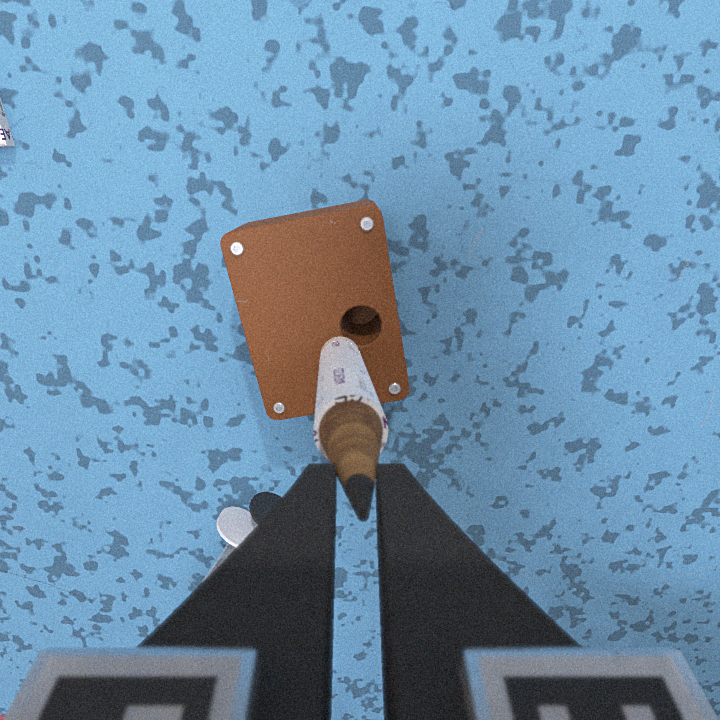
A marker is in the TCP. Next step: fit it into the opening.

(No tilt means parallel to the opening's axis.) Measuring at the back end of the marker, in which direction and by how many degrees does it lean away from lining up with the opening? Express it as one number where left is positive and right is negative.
-3°
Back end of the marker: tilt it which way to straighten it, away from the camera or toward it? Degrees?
Away from the camera, 11°
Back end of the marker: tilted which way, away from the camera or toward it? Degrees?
Toward the camera, 11°
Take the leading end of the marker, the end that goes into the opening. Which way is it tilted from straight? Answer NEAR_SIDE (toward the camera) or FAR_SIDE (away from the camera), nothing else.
FAR_SIDE
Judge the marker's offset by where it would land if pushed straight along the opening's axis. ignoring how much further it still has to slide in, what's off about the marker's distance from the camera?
it's too far
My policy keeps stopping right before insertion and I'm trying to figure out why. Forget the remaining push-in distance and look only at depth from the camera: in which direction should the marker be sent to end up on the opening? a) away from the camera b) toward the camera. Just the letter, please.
b
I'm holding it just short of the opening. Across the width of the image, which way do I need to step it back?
To the right.
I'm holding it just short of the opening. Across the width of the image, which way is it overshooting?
To the left.
